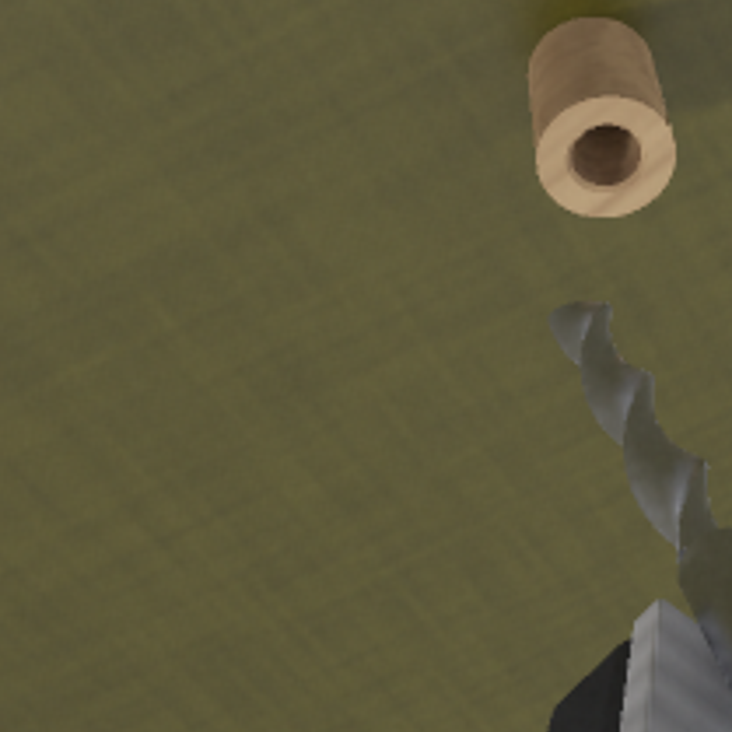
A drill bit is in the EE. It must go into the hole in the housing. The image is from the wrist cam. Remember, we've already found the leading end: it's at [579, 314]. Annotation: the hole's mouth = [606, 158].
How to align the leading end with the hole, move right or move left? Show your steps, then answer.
Leading end at [579, 314], hole at [606, 158]
Gap along the axis ≈ 27.4 mm
Pushed straight in, it lands at [555, 127]
Its miss has a component of 46.0 px left
Scale that way ≈ 11.7 px/mm
Offset = 46.0 / 11.7 = 3.9 mm
Final answer: right

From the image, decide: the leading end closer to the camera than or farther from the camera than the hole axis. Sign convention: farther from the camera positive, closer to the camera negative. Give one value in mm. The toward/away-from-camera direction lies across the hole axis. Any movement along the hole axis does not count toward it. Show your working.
Leading end at [579, 314], hole at [606, 158]
Gap along the axis ≈ 27.4 mm
Pushed straight in, it lands at [555, 127]
Its miss has a component of 38.6 px closer to the camera
Scale that way ≈ 10.11 px/mm
Offset = 38.6 / 10.11 = 3.8 mm
Final answer: -3.8

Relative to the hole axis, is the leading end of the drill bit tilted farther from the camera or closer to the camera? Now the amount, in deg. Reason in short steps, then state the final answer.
Leading end at [579, 314]
30 mm back along its center line: [706, 543]
If it were straight, that would be at [621, 647]
The difference has a component of 73.3 px closer to the camera
At about 13.89 px/mm, that's 73.3 / 13.89 = 5.3 mm
Its tail end leans asin(5.3 / 30) = 10° that way, so its leading end points farther from the camera
Final answer: farther, 10°

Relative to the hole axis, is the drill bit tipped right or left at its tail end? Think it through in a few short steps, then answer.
Leading end at [579, 314]
30 mm back along its center line: [706, 543]
If it were straight, that would be at [621, 647]
The difference has a component of 99.4 px right
At about 19.35 px/mm, that's 99.4 / 19.35 = 5.1 mm
Its tail end leans asin(5.1 / 30) = 10° that way, so its leading end points left
Final answer: right
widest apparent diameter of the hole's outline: 71 px
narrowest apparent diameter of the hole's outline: 60 px
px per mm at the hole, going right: 11.6
